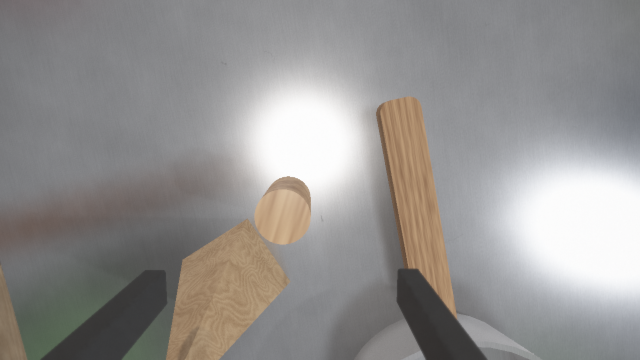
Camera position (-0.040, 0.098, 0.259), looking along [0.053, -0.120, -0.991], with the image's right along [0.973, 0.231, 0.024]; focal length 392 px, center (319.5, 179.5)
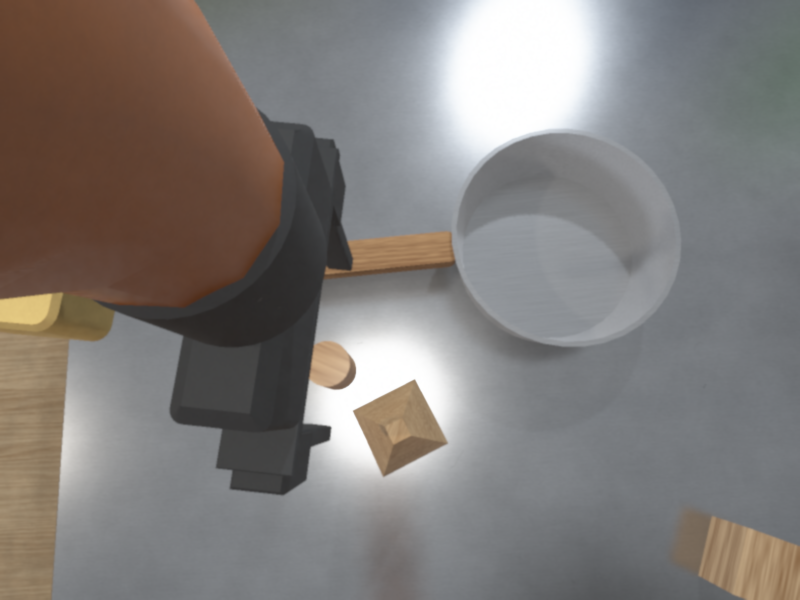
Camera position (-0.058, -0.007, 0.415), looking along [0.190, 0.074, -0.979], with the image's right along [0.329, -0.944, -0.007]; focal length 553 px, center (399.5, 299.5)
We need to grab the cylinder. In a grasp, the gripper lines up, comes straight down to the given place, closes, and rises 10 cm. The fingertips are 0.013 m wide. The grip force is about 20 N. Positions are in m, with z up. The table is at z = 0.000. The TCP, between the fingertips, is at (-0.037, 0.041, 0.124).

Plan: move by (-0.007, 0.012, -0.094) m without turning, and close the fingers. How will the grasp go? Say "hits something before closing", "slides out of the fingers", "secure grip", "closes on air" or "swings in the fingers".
secure grip

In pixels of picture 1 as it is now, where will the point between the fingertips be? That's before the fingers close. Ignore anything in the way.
(286, 201)

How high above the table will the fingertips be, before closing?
0.030 m

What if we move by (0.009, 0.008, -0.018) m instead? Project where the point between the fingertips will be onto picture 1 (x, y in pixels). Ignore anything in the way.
(312, 253)

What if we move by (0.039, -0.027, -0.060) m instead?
(351, 304)

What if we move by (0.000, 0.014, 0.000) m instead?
(291, 249)

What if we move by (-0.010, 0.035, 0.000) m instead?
(275, 186)
